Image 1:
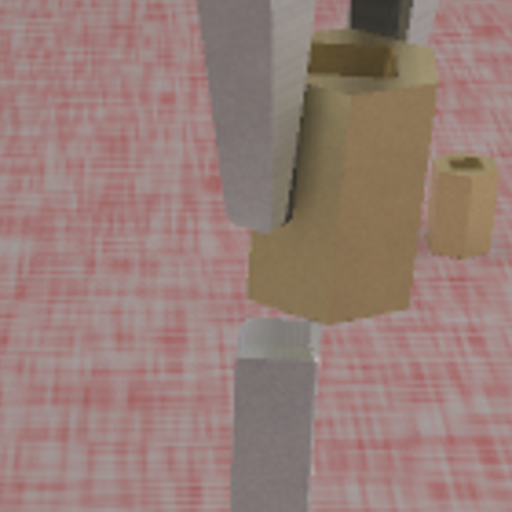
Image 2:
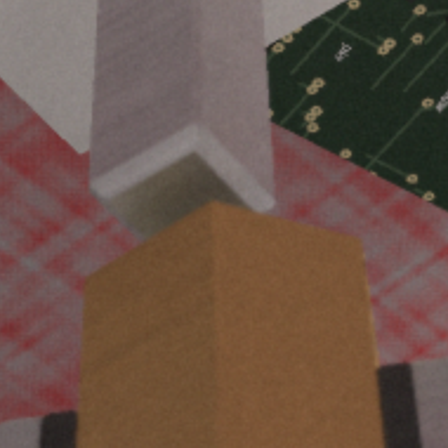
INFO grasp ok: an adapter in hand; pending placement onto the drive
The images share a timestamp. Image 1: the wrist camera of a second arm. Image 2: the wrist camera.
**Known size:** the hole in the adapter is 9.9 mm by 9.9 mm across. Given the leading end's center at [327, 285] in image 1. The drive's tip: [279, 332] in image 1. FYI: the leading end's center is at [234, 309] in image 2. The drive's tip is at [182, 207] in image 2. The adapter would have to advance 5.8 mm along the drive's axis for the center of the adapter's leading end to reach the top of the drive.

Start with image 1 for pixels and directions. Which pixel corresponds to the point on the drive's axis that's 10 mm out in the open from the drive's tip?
[283, 250]
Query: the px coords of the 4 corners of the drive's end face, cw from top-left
[247, 315], [315, 319], [312, 349], [242, 345]
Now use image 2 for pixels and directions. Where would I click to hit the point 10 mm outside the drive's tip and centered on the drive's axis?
[183, 316]
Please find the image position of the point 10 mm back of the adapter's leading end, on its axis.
[238, 430]
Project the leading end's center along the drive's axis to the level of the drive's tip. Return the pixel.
[232, 247]
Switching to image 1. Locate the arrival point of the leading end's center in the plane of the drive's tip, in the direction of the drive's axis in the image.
[323, 332]
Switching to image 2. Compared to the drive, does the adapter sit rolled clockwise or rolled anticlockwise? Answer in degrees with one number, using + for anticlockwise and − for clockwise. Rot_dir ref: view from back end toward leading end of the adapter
2.7
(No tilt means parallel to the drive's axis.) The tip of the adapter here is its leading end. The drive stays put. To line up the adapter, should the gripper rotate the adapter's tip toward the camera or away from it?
Rotate the tip 2.0° away from the camera.
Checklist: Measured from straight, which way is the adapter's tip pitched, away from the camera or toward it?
The tip is pitched 2.0° toward the camera.
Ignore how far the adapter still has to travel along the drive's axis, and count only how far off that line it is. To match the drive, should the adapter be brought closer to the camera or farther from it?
Closer
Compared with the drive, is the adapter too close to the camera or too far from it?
Too far
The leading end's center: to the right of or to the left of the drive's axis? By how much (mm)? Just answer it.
Right, 3.3 mm
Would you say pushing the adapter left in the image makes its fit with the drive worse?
No
